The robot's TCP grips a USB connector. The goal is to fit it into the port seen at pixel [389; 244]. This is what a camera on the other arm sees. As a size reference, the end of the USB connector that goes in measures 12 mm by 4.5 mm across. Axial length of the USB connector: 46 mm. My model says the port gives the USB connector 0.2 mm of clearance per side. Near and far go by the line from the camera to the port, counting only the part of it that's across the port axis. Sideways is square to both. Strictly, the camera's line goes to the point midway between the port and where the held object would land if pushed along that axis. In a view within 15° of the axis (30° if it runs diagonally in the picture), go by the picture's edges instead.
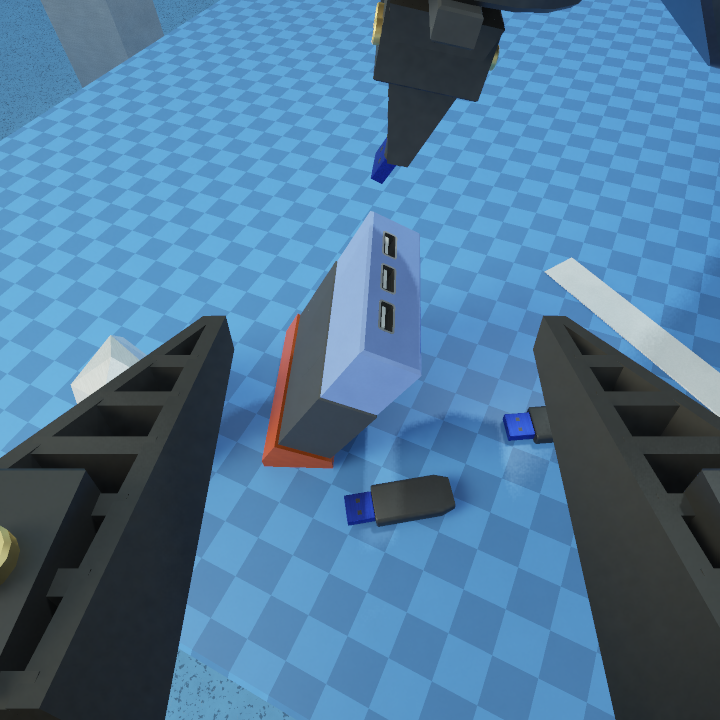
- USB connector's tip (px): [378, 168]
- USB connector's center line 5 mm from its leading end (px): [385, 159]
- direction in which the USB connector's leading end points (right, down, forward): [-0.45, 0.32, 0.83]
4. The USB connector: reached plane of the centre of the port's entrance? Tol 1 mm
no
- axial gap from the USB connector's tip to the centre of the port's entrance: 28.1 mm
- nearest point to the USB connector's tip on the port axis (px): [429, 192]
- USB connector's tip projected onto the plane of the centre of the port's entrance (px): [342, 226]
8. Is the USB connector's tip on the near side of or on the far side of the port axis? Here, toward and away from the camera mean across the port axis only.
near side
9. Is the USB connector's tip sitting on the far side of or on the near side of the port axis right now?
near side
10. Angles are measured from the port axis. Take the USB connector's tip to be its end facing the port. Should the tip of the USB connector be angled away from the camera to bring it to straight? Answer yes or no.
no
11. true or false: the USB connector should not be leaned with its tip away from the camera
true
